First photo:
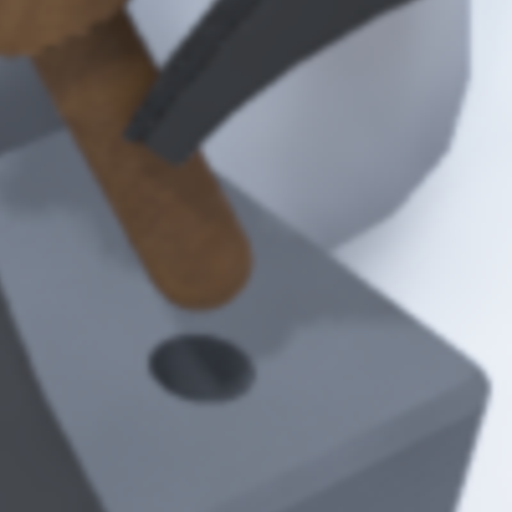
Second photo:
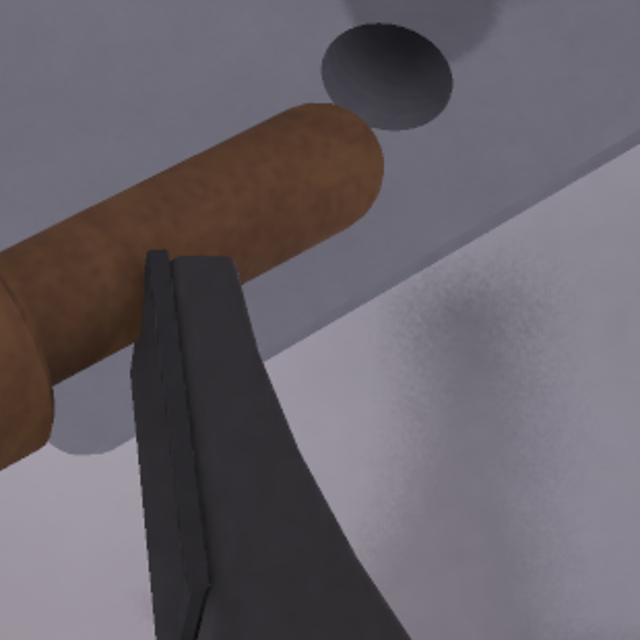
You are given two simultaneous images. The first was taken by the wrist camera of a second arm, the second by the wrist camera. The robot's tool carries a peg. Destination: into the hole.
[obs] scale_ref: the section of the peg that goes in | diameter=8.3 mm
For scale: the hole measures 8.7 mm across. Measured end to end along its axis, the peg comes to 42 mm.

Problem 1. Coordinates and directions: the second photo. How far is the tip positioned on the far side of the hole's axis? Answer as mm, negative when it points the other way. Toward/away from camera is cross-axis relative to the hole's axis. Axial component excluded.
0

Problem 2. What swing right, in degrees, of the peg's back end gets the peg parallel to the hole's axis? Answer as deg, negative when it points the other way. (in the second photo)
32

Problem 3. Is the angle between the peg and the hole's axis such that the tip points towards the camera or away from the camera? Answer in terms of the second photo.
towards

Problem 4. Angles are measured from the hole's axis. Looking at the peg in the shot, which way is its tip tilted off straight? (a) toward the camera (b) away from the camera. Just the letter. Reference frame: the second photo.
a
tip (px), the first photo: (220,300)
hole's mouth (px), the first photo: (201,368)
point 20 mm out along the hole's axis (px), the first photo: (235,177)
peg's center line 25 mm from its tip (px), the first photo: (86,48)
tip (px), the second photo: (364,144)
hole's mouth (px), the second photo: (385,78)
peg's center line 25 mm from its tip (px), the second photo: (41,310)
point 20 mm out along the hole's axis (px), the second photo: (298,281)
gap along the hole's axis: 7 mm
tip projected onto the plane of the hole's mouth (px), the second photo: (393,75)
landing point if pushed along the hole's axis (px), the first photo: (208,366)
